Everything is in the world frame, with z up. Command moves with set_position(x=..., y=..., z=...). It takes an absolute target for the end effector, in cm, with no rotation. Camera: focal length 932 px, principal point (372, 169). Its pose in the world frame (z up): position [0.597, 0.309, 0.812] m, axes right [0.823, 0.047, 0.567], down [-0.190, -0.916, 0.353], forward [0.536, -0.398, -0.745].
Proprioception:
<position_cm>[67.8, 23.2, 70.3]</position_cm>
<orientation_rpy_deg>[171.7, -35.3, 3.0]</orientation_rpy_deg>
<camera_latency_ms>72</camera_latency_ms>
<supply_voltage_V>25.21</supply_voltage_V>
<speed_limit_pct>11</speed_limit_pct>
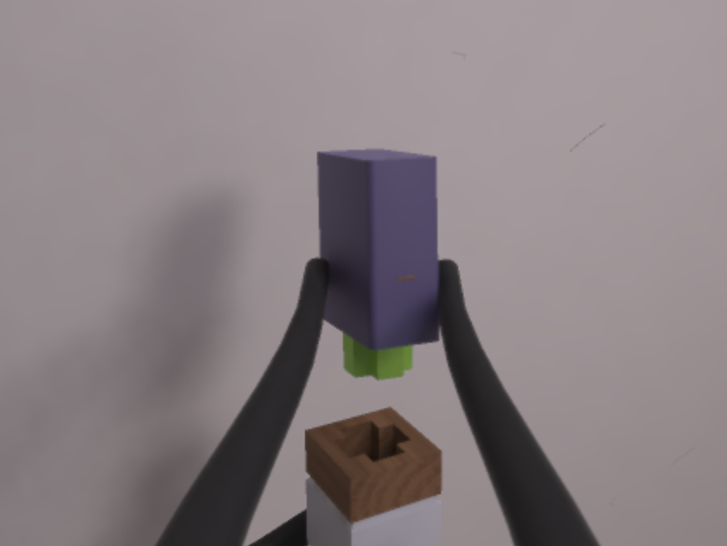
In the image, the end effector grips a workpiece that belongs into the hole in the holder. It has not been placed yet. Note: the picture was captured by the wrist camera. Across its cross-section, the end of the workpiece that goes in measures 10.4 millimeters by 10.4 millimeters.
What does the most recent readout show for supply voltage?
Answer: 25.21 V
